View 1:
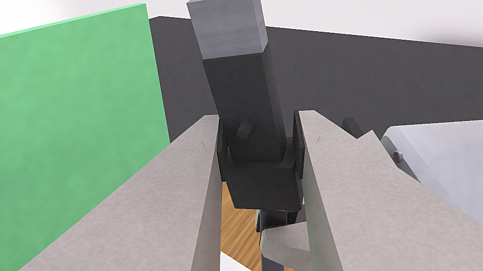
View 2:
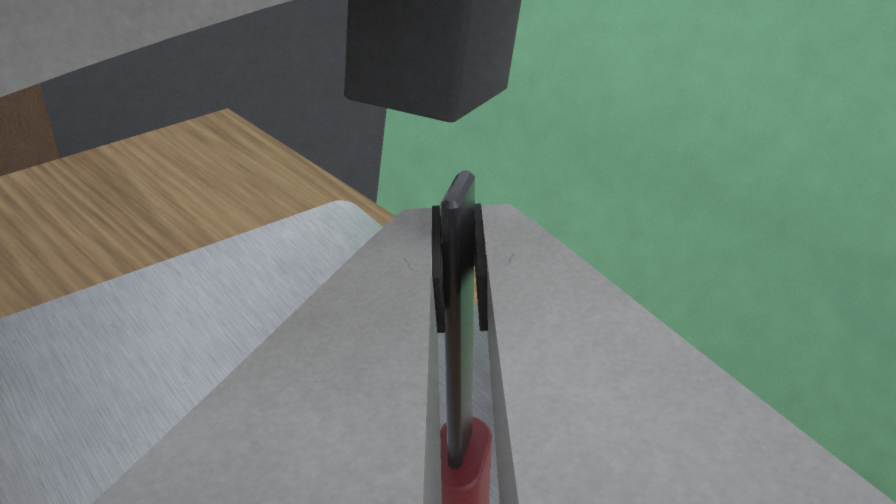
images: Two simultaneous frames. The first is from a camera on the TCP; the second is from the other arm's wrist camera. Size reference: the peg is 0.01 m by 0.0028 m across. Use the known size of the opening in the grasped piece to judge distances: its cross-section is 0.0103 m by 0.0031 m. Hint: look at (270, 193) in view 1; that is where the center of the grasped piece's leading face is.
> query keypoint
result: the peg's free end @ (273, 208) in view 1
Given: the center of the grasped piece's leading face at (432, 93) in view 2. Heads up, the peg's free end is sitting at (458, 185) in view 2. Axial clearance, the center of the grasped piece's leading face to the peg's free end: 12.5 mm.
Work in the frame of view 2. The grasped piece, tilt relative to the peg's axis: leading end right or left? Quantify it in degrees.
8° left

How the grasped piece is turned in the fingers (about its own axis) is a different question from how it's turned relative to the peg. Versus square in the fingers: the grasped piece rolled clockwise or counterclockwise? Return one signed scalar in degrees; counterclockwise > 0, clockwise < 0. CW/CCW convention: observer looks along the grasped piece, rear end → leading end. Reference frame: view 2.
-13

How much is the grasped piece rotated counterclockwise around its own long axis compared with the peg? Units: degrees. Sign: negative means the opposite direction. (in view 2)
-5

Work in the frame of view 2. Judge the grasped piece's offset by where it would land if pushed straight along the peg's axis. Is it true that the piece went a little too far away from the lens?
Yes

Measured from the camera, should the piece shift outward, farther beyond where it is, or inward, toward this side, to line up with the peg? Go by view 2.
Inward

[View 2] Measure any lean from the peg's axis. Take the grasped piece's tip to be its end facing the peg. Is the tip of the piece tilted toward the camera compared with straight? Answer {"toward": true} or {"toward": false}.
{"toward": true}

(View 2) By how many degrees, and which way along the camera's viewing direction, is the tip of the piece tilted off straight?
9° toward the camera
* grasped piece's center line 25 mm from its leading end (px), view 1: (255, 131)
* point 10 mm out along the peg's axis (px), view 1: (273, 190)
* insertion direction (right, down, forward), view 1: [0.05, 0.75, 0.66]
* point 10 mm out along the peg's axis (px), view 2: (458, 117)
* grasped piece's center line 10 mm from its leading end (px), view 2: (440, 10)
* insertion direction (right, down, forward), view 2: [0.02, 0.80, 0.60]
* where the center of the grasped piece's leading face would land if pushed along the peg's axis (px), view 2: (434, 179)
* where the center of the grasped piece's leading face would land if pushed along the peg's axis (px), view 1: (270, 216)

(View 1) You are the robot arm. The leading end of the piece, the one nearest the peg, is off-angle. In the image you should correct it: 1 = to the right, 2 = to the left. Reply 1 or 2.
2
